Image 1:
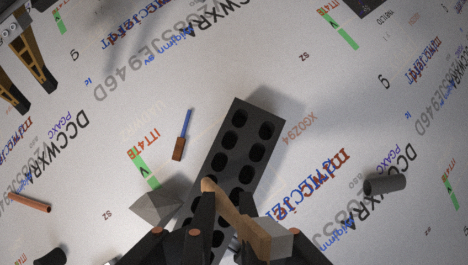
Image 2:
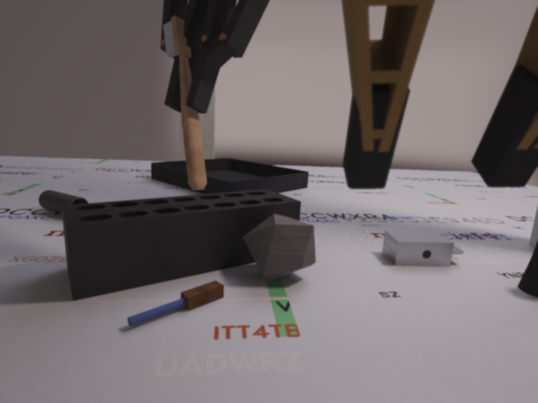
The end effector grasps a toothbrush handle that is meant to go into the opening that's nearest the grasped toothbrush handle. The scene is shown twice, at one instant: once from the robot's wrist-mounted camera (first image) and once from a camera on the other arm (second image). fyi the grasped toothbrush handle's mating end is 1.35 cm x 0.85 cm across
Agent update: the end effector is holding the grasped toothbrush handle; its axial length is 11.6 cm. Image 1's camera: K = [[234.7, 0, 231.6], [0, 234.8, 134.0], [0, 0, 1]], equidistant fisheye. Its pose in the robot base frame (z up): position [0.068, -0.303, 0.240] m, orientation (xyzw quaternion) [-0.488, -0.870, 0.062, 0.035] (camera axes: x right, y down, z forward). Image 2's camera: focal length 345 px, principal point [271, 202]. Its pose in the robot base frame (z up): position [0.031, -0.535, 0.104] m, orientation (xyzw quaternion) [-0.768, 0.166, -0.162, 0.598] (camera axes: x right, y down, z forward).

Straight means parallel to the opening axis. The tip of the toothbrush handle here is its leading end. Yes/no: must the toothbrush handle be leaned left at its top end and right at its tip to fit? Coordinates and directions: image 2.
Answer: no
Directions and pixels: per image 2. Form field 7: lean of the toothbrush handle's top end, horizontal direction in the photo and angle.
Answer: Left, 6.3°
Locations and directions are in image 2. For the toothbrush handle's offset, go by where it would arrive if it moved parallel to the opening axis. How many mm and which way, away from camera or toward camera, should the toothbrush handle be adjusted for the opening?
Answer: 2 mm away from the camera.
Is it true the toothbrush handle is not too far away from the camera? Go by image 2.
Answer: Yes
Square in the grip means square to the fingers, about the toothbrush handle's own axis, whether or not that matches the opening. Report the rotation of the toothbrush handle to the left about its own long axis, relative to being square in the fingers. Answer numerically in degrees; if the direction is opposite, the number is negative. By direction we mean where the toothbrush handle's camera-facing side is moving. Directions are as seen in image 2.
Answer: 1.1
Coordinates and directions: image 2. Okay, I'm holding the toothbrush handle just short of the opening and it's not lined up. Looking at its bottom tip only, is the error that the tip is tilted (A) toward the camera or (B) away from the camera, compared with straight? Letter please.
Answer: A
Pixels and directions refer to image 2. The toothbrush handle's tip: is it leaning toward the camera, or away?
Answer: toward
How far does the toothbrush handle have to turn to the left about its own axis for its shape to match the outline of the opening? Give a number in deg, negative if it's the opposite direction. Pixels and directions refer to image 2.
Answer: 24.9
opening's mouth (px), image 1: [209, 184]
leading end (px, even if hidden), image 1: [205, 184]
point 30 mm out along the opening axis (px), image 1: [204, 187]
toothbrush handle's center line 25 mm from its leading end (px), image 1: [211, 191]
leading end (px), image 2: [198, 189]
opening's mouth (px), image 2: [197, 207]
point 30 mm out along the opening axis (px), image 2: [197, 163]
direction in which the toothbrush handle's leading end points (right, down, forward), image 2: [0.12, 0.99, -0.02]
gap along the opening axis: 13 mm
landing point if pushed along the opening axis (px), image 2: [198, 208]
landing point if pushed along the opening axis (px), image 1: [207, 183]
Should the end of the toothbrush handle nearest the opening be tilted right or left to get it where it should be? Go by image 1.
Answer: right
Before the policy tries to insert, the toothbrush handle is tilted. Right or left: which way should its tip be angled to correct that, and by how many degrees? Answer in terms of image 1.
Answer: Right, 16.0 degrees
